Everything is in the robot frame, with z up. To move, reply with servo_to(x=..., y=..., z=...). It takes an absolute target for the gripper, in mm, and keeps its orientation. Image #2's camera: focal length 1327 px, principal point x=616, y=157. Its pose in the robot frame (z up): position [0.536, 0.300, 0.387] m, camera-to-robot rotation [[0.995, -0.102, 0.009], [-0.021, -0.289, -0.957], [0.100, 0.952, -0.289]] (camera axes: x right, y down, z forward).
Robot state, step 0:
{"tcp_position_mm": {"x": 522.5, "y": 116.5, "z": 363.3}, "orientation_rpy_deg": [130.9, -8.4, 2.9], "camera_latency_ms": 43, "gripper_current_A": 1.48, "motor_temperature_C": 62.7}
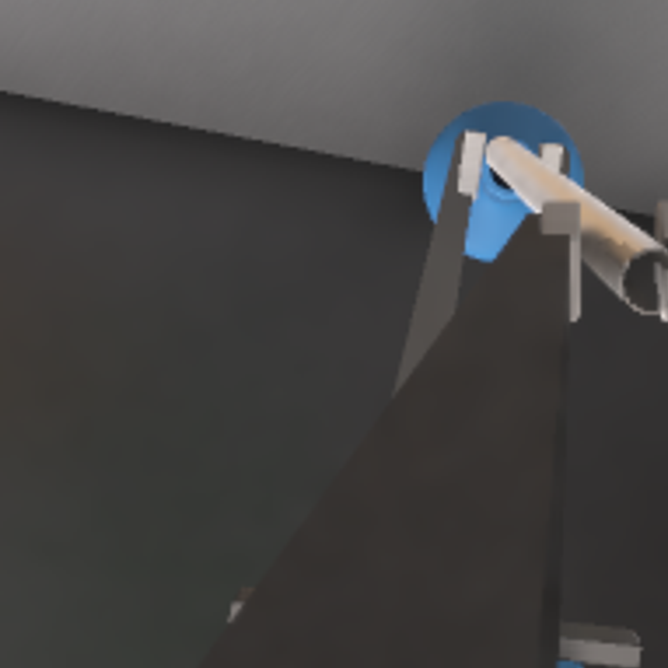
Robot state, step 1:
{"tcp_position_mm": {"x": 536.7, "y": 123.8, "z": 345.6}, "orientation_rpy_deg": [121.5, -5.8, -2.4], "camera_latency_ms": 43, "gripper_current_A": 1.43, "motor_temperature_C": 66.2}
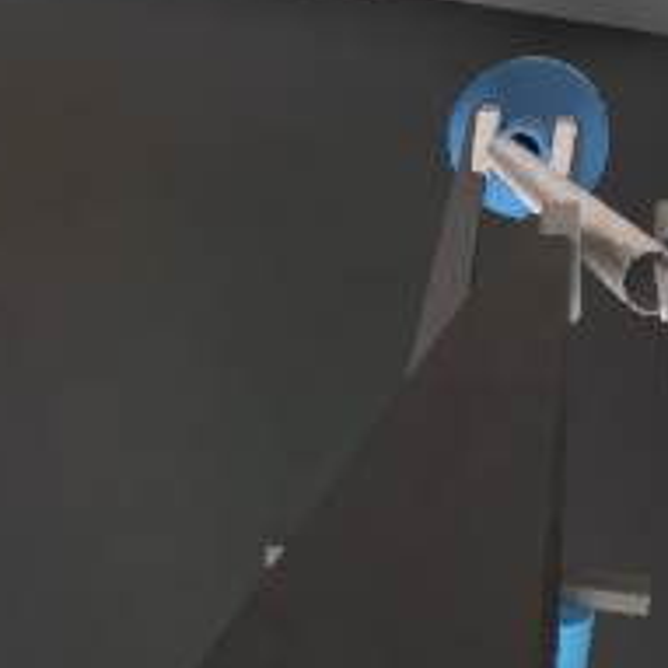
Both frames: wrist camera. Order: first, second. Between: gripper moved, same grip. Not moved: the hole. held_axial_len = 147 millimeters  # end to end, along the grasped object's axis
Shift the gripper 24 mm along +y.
servo_to(x=536.7, y=147.8, z=345.6)

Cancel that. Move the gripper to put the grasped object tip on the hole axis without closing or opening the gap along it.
servo_to(x=539.1, y=123.0, z=347.6)

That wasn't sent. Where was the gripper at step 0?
{"x": 522.5, "y": 116.5, "z": 363.3}
